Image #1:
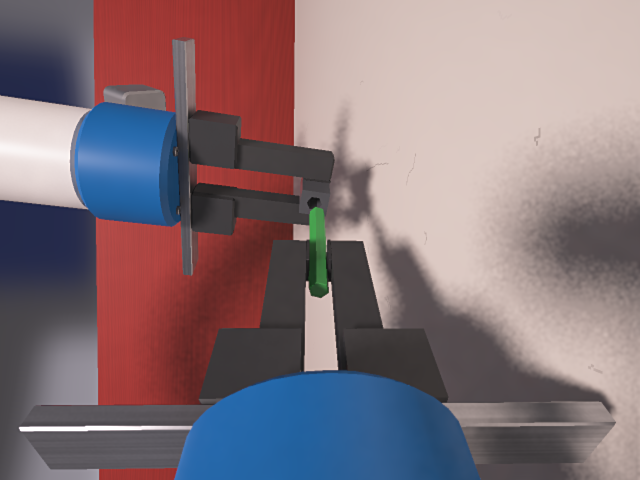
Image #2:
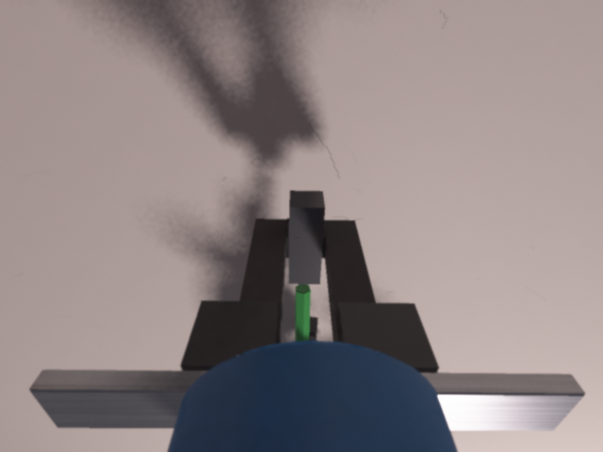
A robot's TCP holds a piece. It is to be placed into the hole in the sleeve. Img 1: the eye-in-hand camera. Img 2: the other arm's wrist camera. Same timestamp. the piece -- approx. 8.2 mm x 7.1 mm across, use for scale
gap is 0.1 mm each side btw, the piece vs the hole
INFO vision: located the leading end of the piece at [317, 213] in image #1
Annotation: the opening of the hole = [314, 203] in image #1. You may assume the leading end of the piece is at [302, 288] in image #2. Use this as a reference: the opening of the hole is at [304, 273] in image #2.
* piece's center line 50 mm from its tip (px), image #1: [318, 270]
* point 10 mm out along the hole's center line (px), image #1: [314, 212]
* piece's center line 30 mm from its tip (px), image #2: [302, 330]
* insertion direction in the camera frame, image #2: [0.02, -0.85, -0.52]
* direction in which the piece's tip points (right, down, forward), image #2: [0.01, -0.86, -0.51]
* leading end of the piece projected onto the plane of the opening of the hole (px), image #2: [303, 271]
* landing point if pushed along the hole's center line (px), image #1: [316, 204]
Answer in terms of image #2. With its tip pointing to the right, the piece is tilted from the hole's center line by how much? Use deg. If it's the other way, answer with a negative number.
-1
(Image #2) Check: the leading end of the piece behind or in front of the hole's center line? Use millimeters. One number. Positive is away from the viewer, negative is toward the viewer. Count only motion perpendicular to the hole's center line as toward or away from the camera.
1.4
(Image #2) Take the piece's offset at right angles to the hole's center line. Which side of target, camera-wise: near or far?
Far.
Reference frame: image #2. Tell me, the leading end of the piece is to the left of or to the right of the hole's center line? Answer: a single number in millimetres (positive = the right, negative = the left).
-0.4
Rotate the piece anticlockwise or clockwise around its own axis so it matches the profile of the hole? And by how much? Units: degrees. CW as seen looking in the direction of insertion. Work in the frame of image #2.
anticlockwise, 9°
